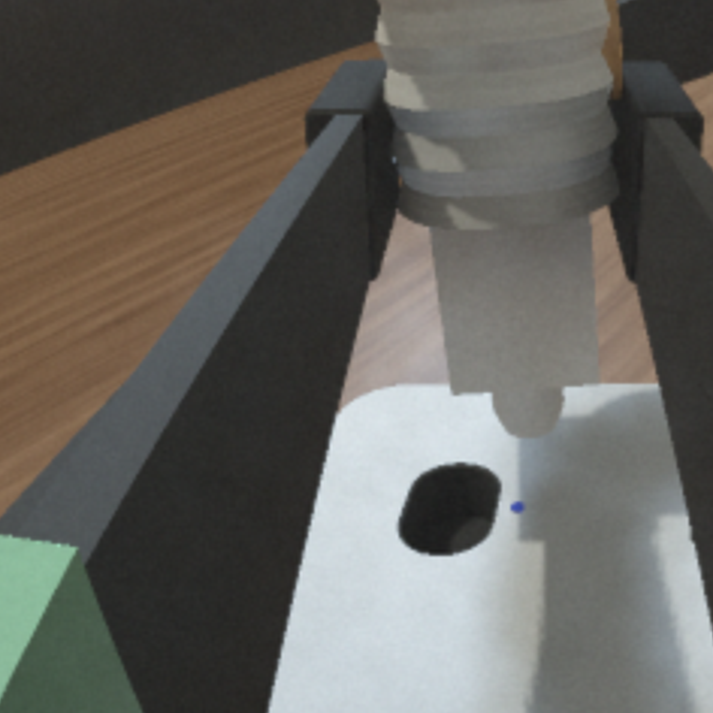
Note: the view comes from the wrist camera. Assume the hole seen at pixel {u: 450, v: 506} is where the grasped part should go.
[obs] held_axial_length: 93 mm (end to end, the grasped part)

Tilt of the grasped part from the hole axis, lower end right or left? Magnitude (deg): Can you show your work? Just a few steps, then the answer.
Lower end at (529, 412)
50 mm back along its center line: (498, 75)
If it were straight, that would be at (498, 75)
The difference has a component of 0.0 px right
At about 8.07 px/mm, that's 0.0 / 8.07 = 0.0 mm
Its top leans asin(0.0 / 50) = 0° that way
So: 0°
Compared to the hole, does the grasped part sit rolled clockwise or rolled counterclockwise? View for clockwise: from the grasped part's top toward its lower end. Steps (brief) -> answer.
Across its lower end, its midline runs from (503, 414) to (556, 410)
Matched to the hole, that would run from (503, 412) to (556, 412)
So it's rolled about 7° counterclockwise
So: Counterclockwise
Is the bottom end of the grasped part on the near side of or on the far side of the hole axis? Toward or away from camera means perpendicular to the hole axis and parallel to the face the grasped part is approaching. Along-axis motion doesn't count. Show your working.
Lower end at (529, 412), hole at (450, 506)
Gap along the axis ≈ 8.4 mm
Pushed straight in, it lands at (533, 457)
Its miss has a component of 39.0 px to the far side
Scale that way ≈ 4.24 px/mm
Offset = 39.0 / 4.24 = 9.2 mm
So: Far side
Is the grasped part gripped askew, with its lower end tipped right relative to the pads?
Yes
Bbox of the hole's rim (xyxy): [401, 465, 497, 552]
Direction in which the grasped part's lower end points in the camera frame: [0.09, 0.93, 0.35]
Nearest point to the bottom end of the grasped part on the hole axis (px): (442, 460)
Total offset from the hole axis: 15.9 mm
